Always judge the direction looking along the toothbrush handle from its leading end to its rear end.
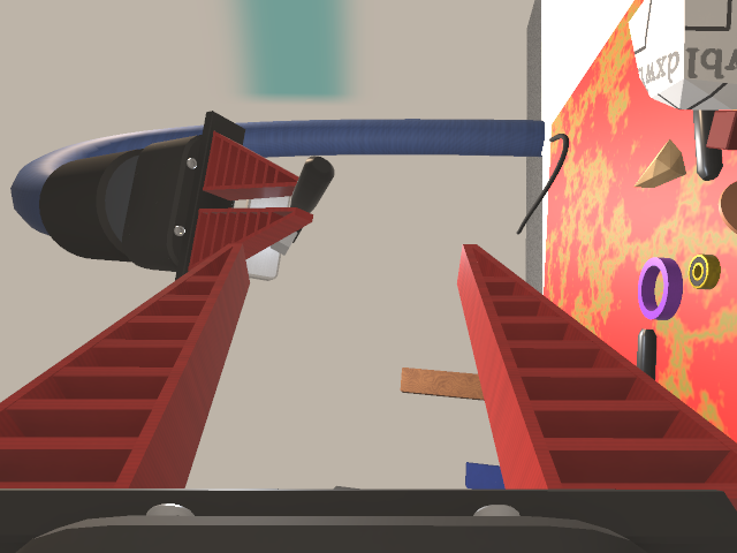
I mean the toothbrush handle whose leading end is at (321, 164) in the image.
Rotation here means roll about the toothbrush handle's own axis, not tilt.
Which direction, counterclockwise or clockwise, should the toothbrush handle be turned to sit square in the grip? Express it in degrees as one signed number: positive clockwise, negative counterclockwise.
-19.7
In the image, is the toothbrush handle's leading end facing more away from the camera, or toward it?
Toward
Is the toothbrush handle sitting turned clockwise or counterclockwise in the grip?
Clockwise
